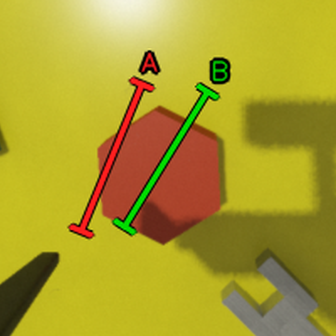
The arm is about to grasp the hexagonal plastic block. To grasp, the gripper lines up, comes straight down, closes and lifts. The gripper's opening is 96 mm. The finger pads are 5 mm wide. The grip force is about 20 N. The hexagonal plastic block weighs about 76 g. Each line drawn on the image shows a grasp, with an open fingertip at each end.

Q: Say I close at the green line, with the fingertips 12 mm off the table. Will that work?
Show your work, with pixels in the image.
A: Open fingertips: (124, 226) and (207, 91)
Way in: clear.
The fingers overlap it by 9 mm from their tips.
Width at the pads: 68 mm
Once gripped, the pads press on it head-on.
Weight: about 76 g
Center of mass: (161, 172), 3 mm horizontally from the middle of where it's gripped
The pads can hold that.
Answer: Yes
